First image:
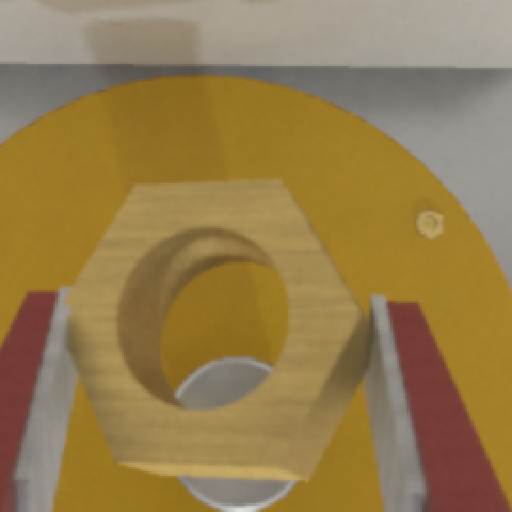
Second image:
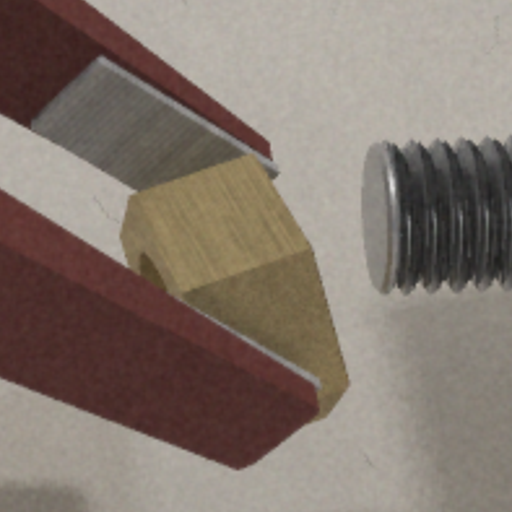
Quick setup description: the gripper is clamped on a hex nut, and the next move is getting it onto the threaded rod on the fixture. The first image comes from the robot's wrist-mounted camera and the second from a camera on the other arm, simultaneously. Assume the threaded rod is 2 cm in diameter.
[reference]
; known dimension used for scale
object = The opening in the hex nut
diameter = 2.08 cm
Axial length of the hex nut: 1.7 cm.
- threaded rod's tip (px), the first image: (237, 433)
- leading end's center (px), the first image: (237, 342)
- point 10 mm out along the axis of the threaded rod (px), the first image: (239, 437)
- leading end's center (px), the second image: (292, 286)
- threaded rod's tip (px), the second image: (374, 218)
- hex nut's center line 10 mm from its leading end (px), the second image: (219, 311)
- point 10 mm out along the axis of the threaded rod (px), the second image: (294, 221)
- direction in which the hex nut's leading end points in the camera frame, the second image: [0.94, -0.32, 0.13]
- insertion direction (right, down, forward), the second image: [1.00, -0.04, 0.02]
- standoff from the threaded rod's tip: 9.6 mm
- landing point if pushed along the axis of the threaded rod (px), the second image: (366, 283)
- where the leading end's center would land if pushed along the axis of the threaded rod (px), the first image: (236, 344)

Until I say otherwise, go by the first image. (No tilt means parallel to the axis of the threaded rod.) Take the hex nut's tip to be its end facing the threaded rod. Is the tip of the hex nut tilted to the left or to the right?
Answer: The tip is tilted to the right.

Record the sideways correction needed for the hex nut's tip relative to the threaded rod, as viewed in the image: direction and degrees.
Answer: Left, 15°

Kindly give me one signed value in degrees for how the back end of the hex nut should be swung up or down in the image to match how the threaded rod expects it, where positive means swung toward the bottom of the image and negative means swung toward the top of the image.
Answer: +8°

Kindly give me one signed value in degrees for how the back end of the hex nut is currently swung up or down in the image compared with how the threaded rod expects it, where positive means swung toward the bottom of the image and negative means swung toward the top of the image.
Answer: -8°

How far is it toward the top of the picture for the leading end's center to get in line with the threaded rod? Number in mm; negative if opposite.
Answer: -11.3
